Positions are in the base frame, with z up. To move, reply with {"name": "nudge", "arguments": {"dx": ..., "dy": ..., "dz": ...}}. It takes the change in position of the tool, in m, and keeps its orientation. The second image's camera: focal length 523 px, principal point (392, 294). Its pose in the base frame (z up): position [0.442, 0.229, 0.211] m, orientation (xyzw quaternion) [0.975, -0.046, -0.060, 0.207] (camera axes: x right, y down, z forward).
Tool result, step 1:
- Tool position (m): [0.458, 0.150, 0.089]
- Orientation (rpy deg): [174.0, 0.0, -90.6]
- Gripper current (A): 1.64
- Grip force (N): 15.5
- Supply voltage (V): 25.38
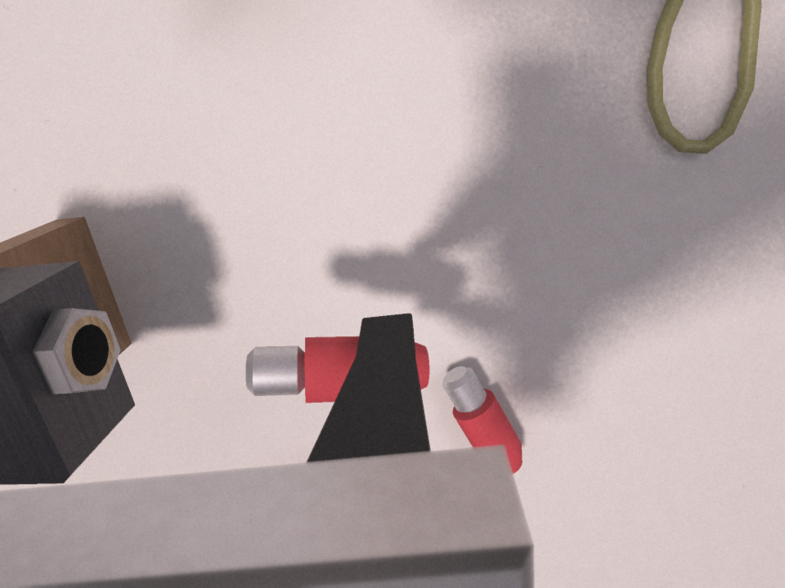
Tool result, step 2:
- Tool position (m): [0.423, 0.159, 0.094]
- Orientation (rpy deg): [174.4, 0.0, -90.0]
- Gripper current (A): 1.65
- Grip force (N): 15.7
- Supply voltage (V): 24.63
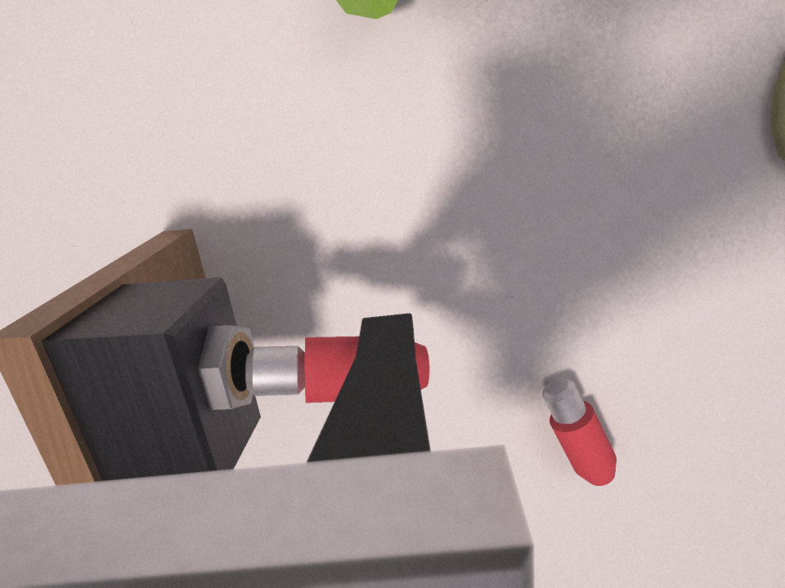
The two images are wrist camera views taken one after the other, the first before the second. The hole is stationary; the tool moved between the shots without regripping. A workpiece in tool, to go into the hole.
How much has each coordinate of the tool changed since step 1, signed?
[-0.035, 0.009, 0.005]
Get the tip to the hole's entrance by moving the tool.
{"name": "nudge", "arguments": {"dx": -0.003, "dy": 0.000, "dz": -0.003}}
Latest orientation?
[174.4, 0.0, -90.0]
